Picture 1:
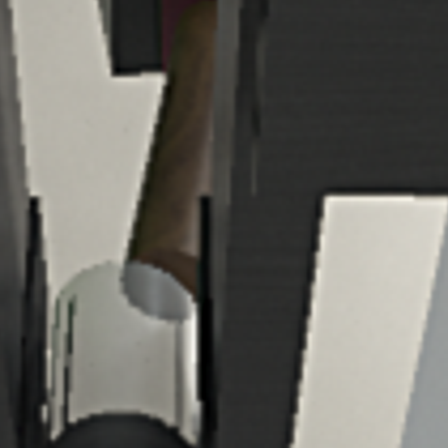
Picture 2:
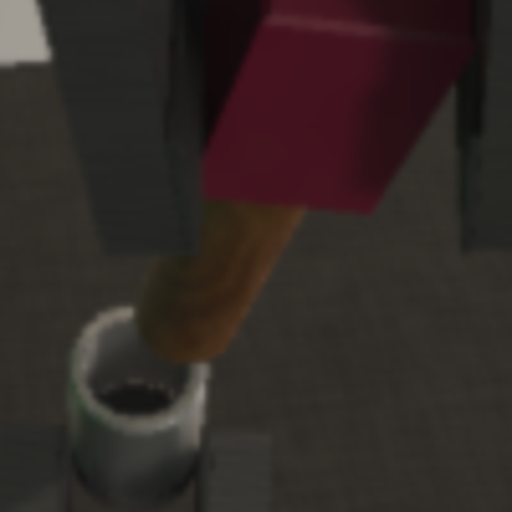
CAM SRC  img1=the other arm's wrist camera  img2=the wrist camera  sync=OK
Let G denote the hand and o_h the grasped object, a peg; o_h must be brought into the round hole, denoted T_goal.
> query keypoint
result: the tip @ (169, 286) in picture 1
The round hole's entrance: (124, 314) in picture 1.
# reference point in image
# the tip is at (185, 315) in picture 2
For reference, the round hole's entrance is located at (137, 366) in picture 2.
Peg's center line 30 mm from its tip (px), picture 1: (206, 96)
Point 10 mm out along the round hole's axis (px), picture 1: (125, 246)
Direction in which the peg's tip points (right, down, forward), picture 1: [-0.14, 0.74, -0.66]
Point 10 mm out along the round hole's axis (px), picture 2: (138, 323)
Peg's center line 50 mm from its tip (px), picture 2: (303, 74)
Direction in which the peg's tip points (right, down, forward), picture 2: [-0.24, 0.43, 0.87]
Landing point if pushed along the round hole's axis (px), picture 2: (182, 345)
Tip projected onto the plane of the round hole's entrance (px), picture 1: (170, 333)

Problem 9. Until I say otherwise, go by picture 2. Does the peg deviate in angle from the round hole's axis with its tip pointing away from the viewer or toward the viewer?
Away

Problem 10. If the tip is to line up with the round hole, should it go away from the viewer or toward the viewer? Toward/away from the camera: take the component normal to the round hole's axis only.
Toward

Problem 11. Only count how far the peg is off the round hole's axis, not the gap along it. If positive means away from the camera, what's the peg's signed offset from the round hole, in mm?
+2.5 mm
